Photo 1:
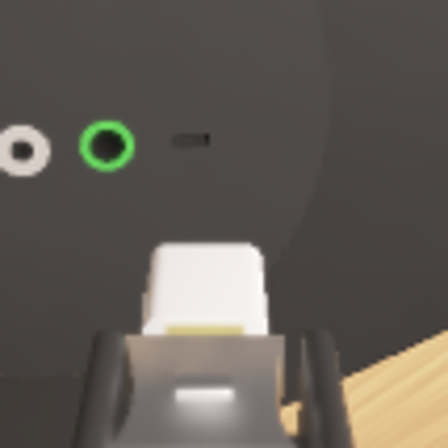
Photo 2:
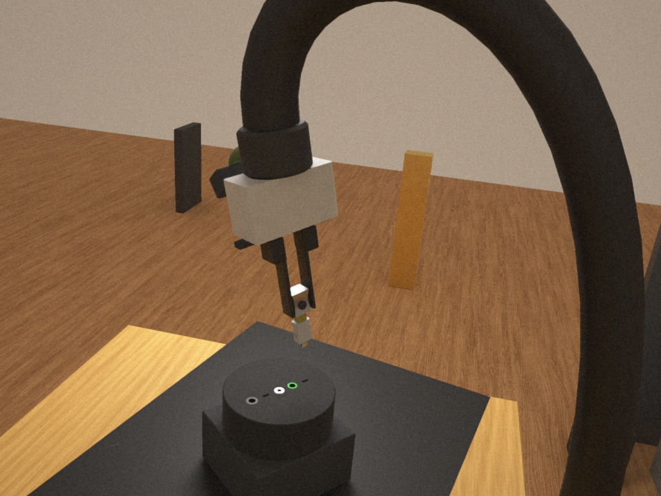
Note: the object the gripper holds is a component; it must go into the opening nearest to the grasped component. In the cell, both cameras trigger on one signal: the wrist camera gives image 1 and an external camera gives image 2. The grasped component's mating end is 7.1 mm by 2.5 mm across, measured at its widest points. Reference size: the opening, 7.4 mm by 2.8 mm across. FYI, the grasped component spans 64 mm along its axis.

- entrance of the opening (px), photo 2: (304, 380)
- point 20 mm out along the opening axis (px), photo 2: (306, 364)
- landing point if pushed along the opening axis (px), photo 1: (173, 138)
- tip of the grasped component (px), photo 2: (304, 346)
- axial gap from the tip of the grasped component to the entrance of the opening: 43 mm
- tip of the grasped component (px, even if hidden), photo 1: (206, 254)
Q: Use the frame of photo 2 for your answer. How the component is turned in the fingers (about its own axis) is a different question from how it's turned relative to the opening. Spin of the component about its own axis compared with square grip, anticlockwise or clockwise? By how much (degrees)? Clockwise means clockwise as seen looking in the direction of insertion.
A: Hard to tell from this view: probably between 7° clockwise and 21° anticlockwise. A closer look or another angle would help.
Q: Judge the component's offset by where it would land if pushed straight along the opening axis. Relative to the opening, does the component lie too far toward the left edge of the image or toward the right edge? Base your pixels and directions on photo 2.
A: It lies too far toward the left edge.
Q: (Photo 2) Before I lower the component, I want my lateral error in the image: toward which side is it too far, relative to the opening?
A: The left.
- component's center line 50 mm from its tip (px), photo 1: (204, 433)
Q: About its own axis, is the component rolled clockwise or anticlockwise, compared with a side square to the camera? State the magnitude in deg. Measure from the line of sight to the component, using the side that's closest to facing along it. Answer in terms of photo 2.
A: Unclear from this view: probably between 16° anticlockwise and 75° anticlockwise. A closer look or another angle would help.
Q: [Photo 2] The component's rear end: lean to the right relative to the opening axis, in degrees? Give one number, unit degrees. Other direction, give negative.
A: -11
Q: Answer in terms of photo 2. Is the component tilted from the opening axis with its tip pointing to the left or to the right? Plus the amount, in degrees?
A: right, 11°
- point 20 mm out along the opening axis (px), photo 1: (205, 190)
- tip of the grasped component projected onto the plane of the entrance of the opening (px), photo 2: (302, 381)
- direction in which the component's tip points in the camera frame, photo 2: [0.11, 0.92, 0.38]
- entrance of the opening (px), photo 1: (190, 141)
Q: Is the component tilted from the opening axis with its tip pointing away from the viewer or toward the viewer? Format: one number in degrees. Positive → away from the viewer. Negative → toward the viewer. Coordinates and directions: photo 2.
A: 0
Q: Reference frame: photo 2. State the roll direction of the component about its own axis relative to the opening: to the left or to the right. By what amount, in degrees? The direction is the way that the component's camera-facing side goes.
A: Hard to tell from this view: probably between 18° left and 10° right. I'd look again from closer, or from another side.
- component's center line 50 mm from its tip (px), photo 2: (297, 302)
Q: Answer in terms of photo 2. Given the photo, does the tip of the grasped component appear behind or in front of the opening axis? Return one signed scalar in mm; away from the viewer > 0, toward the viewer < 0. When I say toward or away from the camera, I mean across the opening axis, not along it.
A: -1
